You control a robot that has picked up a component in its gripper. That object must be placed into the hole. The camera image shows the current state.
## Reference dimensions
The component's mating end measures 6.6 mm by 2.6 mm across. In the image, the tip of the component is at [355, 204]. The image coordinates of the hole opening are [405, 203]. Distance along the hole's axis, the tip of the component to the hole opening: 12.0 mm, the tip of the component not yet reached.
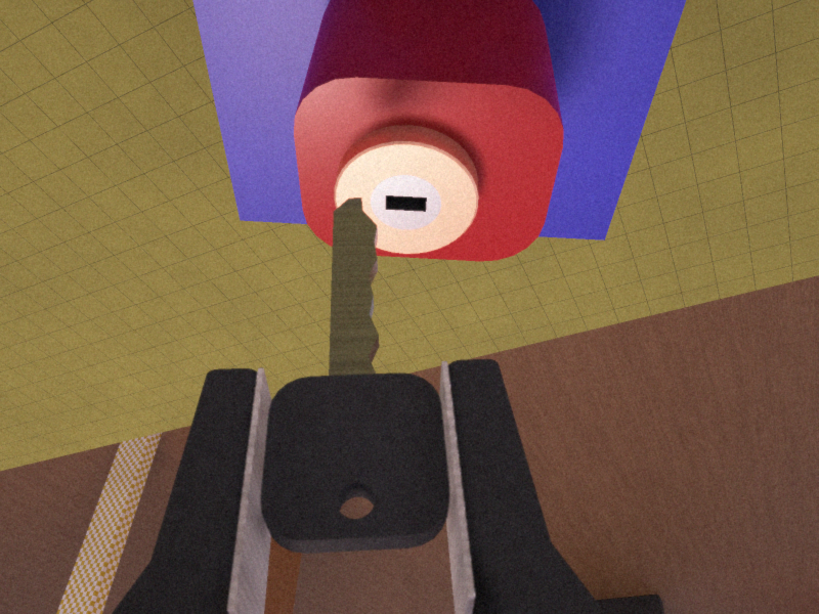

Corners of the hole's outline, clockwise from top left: [385, 195], [426, 197], [426, 211], [385, 209]
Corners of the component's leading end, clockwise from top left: [348, 197], [361, 197], [362, 210], [349, 210]
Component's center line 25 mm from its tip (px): [356, 330]
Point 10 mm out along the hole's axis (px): [402, 242]
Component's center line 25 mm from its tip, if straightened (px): [336, 328]
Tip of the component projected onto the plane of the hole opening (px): [362, 157]

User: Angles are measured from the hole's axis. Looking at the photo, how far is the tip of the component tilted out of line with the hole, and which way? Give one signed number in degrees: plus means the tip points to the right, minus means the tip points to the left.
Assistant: -5.9°

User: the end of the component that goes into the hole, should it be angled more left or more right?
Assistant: right

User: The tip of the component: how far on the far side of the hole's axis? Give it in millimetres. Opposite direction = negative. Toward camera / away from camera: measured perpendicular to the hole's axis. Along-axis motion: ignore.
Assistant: -8.7

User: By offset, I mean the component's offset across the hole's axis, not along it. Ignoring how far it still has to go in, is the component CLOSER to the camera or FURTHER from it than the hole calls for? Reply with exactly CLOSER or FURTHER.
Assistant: CLOSER
